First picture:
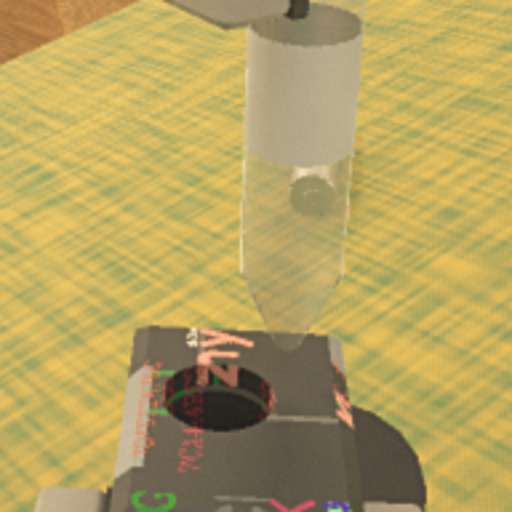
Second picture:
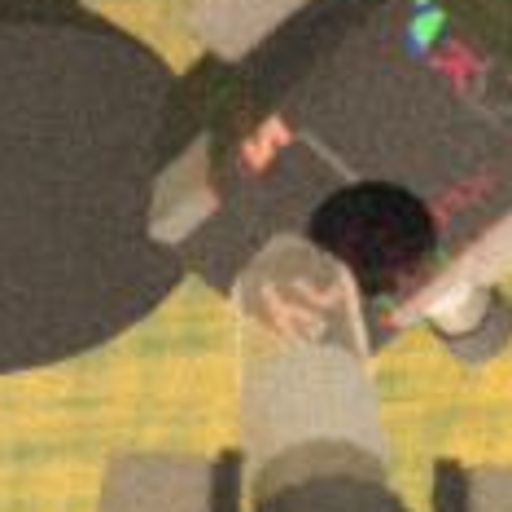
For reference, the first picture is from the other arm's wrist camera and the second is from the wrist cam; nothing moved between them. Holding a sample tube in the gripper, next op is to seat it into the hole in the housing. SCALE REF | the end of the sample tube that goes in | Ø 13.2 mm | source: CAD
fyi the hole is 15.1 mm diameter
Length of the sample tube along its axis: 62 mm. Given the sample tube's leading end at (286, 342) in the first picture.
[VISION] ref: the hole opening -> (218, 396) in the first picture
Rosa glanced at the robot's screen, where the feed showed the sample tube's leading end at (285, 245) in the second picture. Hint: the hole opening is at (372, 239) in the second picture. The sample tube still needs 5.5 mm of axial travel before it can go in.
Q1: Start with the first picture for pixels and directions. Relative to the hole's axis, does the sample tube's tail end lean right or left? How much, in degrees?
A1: 1.6° left
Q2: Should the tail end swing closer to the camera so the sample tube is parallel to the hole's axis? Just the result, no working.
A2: No
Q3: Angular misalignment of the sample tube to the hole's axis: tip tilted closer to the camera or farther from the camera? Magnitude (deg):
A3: 4.1° farther
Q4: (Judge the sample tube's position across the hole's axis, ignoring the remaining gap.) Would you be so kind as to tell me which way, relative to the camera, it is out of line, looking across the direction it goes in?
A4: Away from the camera
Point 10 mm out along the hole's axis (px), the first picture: (222, 331)
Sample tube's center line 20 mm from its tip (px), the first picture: (294, 214)
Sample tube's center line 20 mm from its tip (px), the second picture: (299, 345)
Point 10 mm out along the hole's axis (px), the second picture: (375, 287)
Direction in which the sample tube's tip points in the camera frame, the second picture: [-0.08, -0.35, 0.93]
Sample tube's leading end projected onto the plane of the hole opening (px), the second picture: (285, 219)
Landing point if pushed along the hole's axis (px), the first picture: (283, 377)
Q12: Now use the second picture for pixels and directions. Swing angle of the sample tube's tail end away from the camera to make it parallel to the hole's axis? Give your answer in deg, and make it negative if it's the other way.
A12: 1.4
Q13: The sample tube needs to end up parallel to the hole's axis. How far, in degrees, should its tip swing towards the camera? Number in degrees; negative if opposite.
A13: 1.4
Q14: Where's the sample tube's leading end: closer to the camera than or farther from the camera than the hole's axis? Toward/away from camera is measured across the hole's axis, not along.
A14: Closer
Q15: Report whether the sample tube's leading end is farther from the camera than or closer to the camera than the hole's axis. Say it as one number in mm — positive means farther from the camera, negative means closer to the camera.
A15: -2.9
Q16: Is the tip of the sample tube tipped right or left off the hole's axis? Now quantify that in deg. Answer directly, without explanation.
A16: 4.2° left
